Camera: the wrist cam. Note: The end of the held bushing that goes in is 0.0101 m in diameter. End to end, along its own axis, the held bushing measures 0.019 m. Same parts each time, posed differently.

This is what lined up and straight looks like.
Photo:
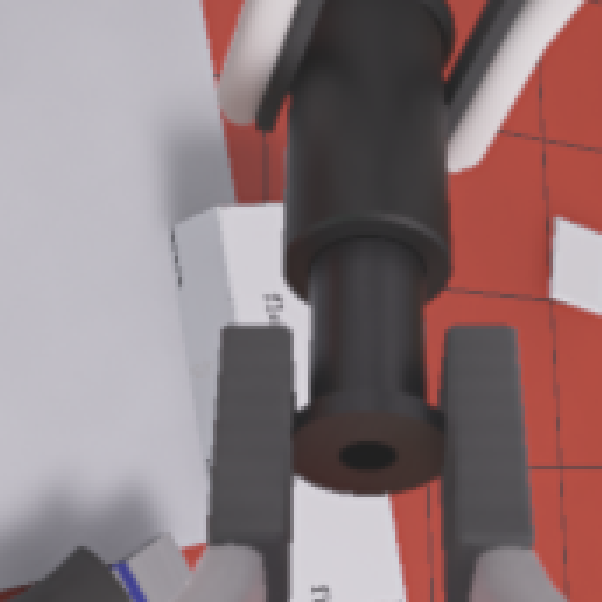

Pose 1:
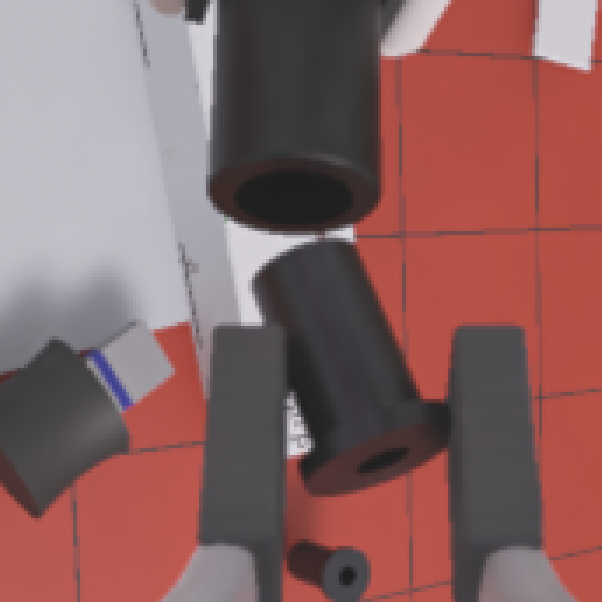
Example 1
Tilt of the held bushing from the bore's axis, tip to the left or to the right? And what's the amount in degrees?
21° left
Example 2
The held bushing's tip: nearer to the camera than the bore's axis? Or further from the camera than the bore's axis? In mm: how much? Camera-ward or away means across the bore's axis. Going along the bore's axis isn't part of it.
2.0 mm further
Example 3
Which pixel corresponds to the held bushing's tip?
[304, 269]

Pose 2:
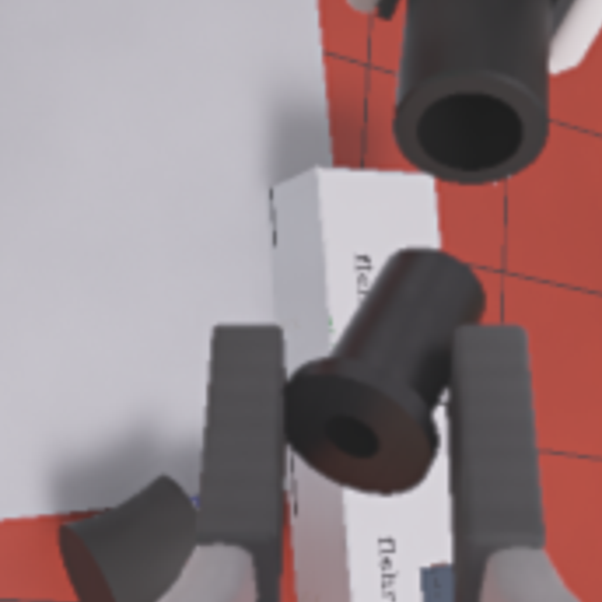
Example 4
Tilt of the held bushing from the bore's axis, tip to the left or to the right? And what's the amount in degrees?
17° right
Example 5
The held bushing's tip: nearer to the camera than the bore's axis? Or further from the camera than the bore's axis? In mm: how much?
0.4 mm further
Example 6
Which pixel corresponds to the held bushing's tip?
[432, 291]

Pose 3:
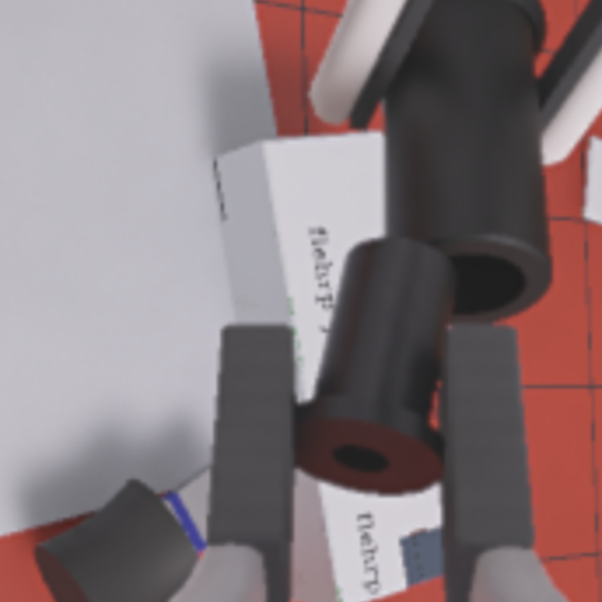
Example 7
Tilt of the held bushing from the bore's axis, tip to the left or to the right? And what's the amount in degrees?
11° right
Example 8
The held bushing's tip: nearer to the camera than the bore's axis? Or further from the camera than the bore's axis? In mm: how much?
4.9 mm nearer
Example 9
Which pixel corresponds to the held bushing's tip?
[400, 271]

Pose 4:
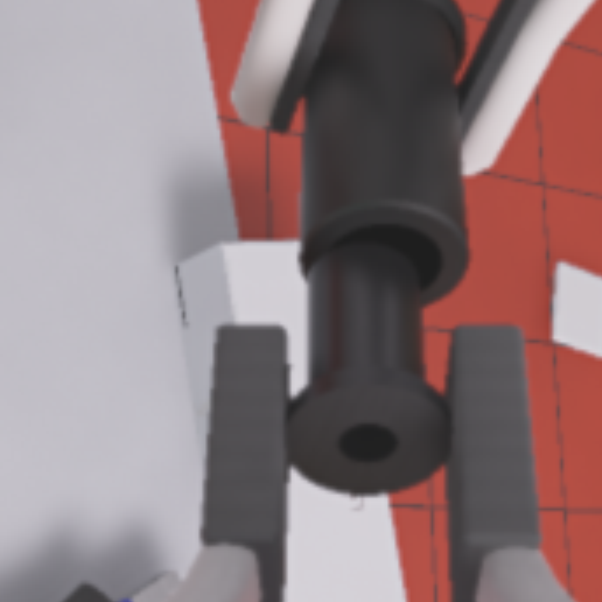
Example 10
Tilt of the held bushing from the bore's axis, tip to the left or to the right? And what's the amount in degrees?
1° left
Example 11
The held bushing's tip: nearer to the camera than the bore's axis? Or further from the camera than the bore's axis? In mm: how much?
1.7 mm further
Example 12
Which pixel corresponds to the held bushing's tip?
[362, 285]
